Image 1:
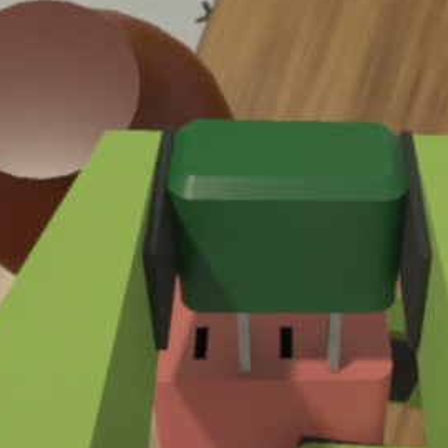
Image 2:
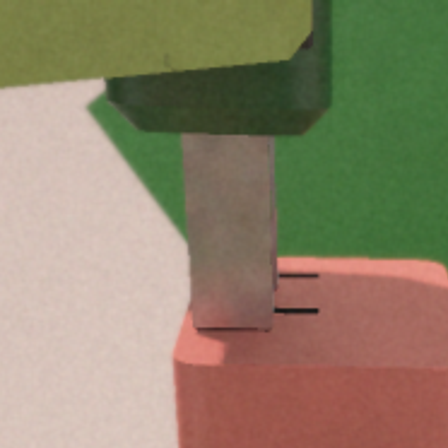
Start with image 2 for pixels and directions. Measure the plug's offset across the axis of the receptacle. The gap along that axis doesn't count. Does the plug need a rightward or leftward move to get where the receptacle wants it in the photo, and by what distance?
Rightward, 4 mm
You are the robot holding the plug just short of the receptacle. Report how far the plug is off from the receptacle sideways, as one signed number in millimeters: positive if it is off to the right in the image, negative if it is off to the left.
-4 mm
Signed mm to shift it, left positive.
-4 mm
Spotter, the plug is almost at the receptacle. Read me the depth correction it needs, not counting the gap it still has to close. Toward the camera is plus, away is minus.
-7 mm
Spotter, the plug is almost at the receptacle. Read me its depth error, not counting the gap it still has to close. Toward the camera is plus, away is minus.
+7 mm
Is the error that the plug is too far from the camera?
No
